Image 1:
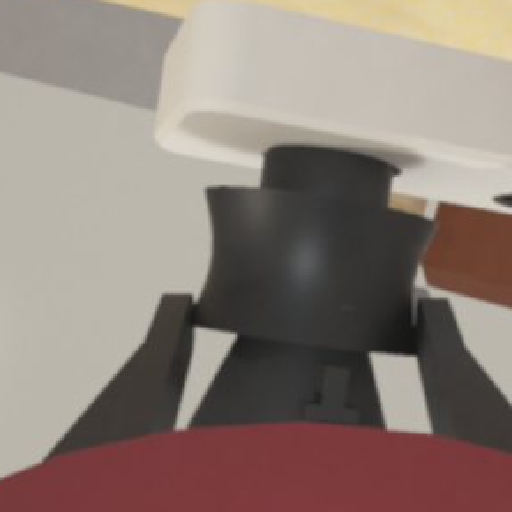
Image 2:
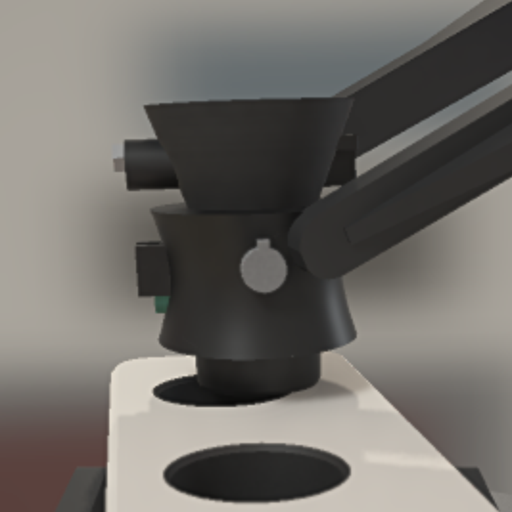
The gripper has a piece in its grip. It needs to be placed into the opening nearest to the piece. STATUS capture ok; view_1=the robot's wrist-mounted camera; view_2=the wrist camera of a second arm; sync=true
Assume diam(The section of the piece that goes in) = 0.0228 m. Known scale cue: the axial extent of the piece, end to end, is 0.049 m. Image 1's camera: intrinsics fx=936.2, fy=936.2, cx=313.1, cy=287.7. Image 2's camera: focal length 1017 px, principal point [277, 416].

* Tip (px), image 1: [329, 158]
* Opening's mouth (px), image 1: [331, 164]
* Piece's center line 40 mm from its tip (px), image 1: [297, 387]
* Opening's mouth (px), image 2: [223, 388]
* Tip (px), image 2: [259, 381]
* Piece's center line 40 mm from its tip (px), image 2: [250, 156]
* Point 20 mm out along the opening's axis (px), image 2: [220, 277]
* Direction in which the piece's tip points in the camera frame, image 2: [0.03, 0.96, 0.27]
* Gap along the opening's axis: 0.3 mm
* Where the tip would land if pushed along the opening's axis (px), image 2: [259, 383]
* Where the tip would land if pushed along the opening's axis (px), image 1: [329, 156]
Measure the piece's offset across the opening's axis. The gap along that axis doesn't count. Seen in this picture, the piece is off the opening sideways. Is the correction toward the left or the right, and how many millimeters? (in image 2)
Toward the left, 6.5 mm
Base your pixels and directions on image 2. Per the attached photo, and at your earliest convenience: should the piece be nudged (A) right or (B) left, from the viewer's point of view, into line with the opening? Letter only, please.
B
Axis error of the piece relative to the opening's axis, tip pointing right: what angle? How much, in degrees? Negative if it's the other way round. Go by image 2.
+1
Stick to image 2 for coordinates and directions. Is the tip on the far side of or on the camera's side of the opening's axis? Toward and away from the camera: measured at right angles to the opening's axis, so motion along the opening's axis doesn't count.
Far side
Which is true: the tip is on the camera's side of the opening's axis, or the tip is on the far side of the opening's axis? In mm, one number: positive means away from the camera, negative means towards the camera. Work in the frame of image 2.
+3.3
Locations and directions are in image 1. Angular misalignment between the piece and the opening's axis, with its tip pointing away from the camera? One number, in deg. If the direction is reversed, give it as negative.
-1
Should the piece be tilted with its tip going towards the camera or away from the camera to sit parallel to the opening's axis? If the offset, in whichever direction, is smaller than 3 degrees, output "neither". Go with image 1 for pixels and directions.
neither
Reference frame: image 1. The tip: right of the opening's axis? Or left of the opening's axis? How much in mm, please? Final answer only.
Left, 0.5 mm
